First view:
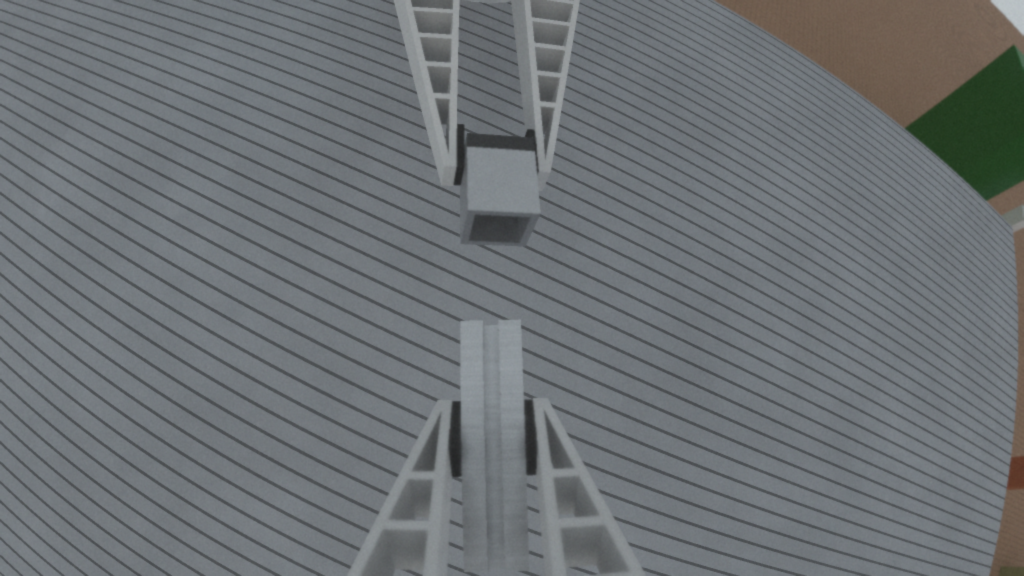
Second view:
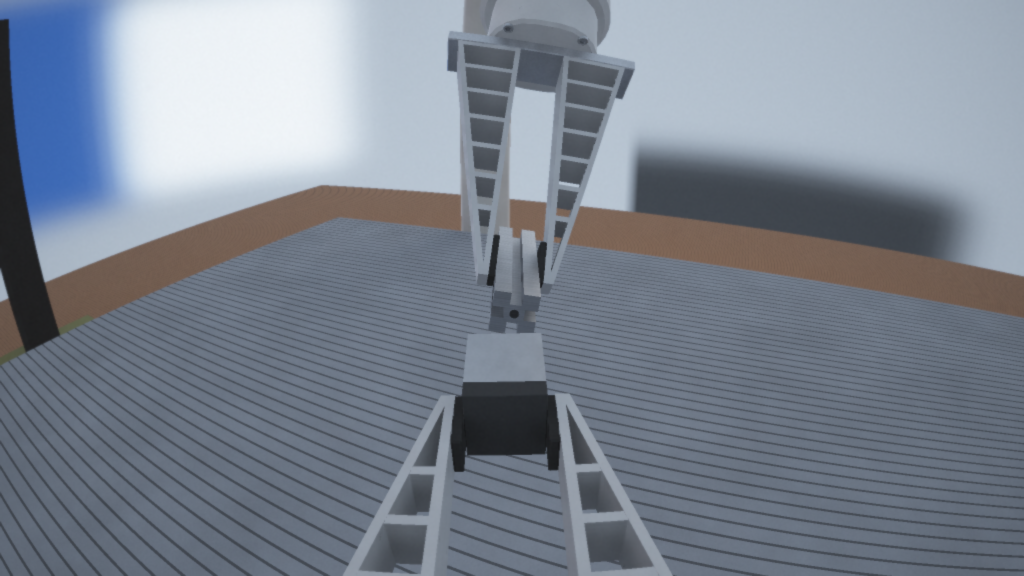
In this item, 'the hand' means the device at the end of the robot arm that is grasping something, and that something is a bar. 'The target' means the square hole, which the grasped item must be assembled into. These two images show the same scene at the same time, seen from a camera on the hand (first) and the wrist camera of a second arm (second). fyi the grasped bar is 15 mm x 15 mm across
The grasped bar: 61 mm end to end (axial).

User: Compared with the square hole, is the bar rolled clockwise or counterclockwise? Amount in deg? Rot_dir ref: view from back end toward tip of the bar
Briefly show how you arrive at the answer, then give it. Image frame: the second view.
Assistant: Across its tip, its midline runs from (491, 310) to (536, 317)
Matched to the square hole, that would run from (491, 314) to (537, 313)
So it's rolled about 10° counterclockwise
=> 10° counterclockwise
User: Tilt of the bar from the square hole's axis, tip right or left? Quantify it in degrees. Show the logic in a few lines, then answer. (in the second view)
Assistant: Tip at (514, 314)
50 mm back along its center line: (514, 254)
If it were straight, that would be at (512, 251)
The difference has a component of 2.1 px right
At about 2.45 px/mm, that's 2.1 / 2.45 = 0.9 mm
Its back end leans asin(0.9 / 50) = 1° that way, so its tip points left
=> 1° left
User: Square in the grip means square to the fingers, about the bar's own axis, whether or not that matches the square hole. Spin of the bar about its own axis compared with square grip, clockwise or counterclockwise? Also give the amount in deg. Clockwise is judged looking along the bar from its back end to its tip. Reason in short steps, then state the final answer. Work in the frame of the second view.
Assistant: Across its tip, its midline runs from (491, 310) to (536, 317)
Square in the fingers, that would run from (491, 310) to (536, 317)
So it's rolled about 0°
=> 0°
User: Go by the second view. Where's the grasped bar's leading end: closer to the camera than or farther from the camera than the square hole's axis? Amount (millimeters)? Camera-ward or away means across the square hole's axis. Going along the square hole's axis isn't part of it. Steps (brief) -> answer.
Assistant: The second view: tip at (514, 314), square hole at (505, 363)
The first view: tip at (491, 328), square hole at (498, 229)
Let g be the gap along the axis, d the offset away from the second view's camera, and s the offset to the right in the second view
s ≈ 3.0 mm
In the second view it looks 15.9 mm out along the axis: 0.59 g - 0.81 d + 0.01 s = 15.9
In the first view it looks 25.8 mm out along the axis: 0.88 g + 0.47 d - 0.09 s = 25.8
Solving: g = 28.9 mm, d = 1.4 mm
=> 1.4 mm farther
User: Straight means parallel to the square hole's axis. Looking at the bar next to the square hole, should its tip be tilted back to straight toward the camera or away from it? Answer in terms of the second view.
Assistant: Its tip should be tilted back away from the camera.
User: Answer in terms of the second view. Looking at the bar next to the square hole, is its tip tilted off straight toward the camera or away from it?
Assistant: Its tip is tilted off toward the camera.
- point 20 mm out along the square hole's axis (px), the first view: (501, 295)
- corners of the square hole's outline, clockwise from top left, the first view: (475, 214), (531, 217), (519, 242), (468, 240)
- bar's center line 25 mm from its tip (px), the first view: (493, 424)
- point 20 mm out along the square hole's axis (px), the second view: (505, 325)
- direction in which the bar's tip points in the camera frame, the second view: [0.00, 0.44, -0.90]
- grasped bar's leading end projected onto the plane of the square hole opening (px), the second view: (515, 366)
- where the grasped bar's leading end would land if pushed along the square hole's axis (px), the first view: (487, 231)
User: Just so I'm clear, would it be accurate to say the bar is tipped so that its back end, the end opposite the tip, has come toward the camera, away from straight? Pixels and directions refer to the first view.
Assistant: No
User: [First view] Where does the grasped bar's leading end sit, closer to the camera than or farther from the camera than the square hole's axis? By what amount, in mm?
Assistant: 0.8 mm farther
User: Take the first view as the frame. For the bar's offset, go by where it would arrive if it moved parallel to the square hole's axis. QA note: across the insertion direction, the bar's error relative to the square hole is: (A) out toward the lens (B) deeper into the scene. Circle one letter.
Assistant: B
